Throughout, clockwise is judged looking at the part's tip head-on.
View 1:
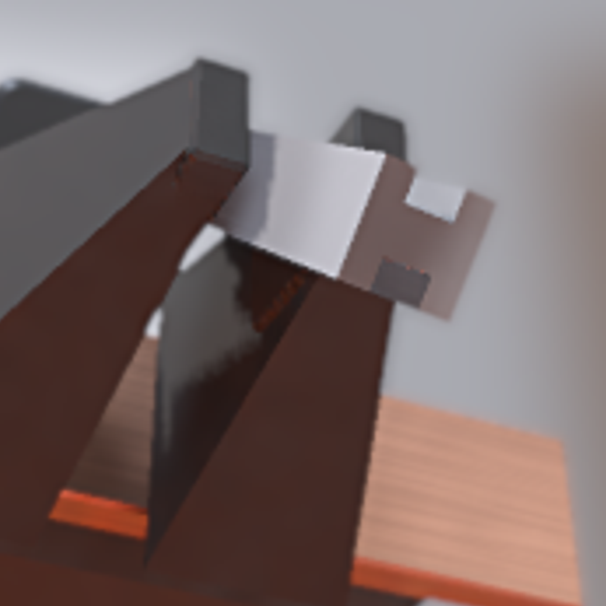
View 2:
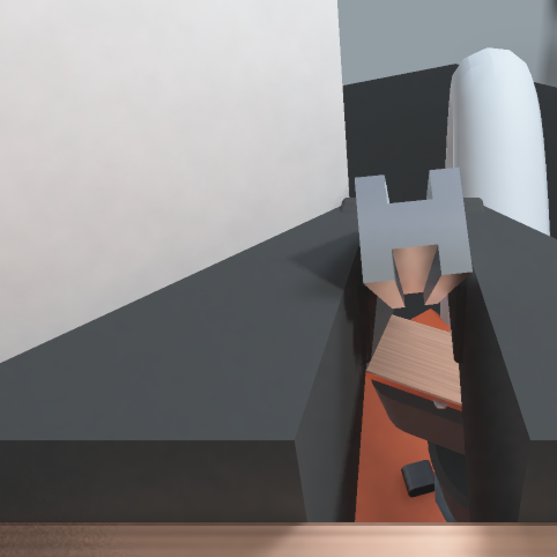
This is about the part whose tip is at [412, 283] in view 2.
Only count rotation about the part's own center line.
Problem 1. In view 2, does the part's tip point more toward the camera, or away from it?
away
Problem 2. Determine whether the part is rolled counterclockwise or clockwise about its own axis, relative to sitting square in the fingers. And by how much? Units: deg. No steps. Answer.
6 deg clockwise
